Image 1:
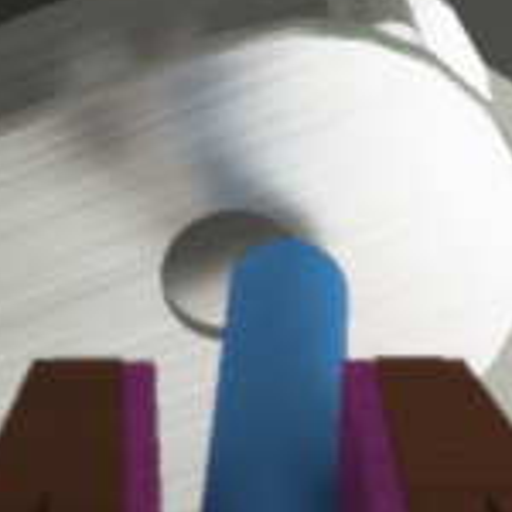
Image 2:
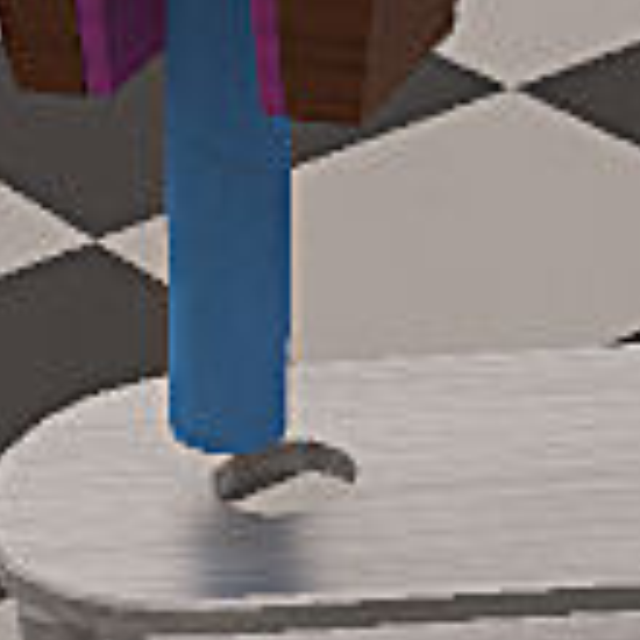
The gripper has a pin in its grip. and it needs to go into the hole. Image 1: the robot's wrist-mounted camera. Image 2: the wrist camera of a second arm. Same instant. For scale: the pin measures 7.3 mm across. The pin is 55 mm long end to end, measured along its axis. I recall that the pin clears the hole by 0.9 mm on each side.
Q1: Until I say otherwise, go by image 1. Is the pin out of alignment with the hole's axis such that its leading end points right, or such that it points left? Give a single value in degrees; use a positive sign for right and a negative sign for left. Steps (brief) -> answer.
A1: Leading end at (288, 294)
20 mm back along its center line: (276, 456)
If it were straight, that would be at (315, 456)
The difference has a component of 38.6 px left
At about 19.13 px/mm, that's 38.6 / 19.13 = 2.0 mm
Its tail end leans asin(2.0 / 20) = 6° that way, so its leading end points right
So: 6
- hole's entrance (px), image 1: (233, 277)
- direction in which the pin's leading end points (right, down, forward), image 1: [0.09, -0.42, 0.90]
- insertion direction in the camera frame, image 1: [-0.01, -0.42, 0.91]
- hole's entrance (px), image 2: (284, 476)
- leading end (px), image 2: (229, 423)
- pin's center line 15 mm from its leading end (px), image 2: (228, 206)
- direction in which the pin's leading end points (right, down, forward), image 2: [-0.05, 0.87, 0.49]
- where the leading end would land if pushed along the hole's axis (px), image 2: (234, 473)
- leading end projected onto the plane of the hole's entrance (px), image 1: (284, 269)

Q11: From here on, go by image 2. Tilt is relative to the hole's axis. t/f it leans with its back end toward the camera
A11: true
